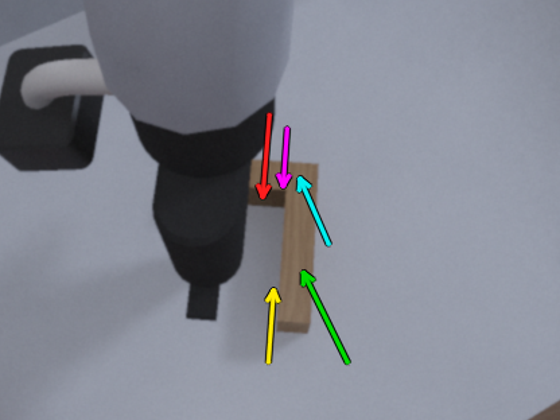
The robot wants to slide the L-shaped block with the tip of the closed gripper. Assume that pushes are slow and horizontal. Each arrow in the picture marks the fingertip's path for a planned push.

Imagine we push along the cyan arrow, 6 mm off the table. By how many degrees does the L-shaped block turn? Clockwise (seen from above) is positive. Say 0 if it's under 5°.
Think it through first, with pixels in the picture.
The push goes from (328, 244) to (299, 178).
In the picture, it goes mostly up.
The center of mass is at (279, 224). Projected to the push's height, it's at (279, 229).
The push's line passes right of the center of mass.
Pushing up, right of the center of mass, turns it counterclockwise.
Answer: -8
